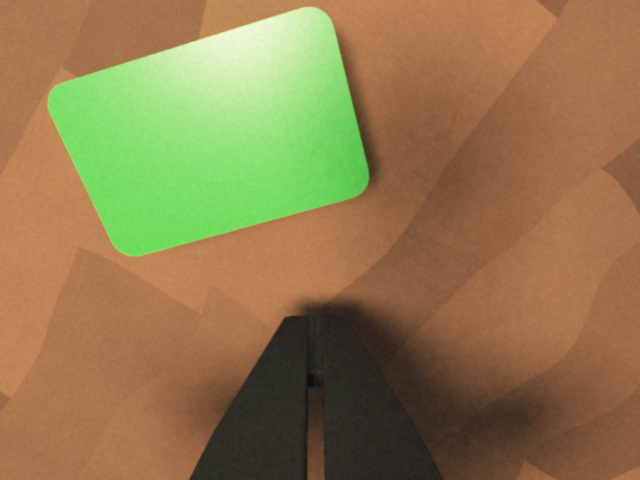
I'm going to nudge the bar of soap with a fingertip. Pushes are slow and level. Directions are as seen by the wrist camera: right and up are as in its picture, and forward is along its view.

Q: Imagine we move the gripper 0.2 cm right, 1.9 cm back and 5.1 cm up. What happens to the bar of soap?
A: It slides, and turns counterclockwise by about 20° (seen from above).

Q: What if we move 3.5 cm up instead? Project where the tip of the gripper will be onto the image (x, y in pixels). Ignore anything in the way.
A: (315, 217)

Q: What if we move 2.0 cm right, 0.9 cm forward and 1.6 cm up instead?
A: (372, 273)

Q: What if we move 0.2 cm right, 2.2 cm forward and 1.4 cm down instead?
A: (320, 347)
